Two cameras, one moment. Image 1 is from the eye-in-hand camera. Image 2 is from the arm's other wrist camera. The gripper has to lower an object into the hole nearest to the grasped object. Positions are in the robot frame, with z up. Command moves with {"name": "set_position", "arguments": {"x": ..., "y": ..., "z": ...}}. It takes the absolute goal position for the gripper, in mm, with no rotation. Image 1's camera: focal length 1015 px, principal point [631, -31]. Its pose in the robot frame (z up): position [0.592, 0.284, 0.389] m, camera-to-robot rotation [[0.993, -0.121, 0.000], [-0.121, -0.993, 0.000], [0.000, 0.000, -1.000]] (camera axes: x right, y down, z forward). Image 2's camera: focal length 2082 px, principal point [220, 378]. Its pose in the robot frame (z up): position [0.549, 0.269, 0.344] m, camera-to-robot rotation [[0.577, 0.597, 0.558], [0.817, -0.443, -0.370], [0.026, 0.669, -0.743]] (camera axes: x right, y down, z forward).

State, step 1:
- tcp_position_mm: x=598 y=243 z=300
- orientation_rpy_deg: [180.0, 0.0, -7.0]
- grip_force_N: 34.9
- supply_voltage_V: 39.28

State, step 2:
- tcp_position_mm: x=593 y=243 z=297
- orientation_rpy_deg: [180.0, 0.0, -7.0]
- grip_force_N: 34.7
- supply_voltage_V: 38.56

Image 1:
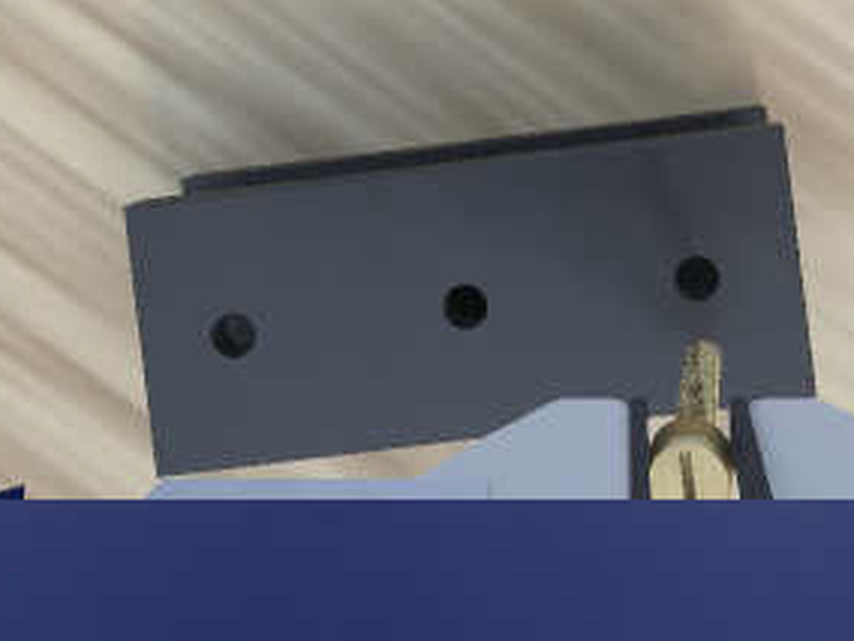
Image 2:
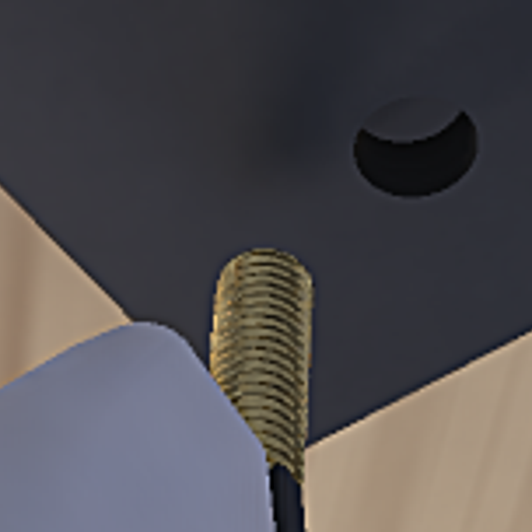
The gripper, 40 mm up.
{"name": "set_position", "arguments": {"x": 593, "y": 243, "z": 337}}
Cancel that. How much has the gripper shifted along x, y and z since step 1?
x=-5 y=0 z=-3
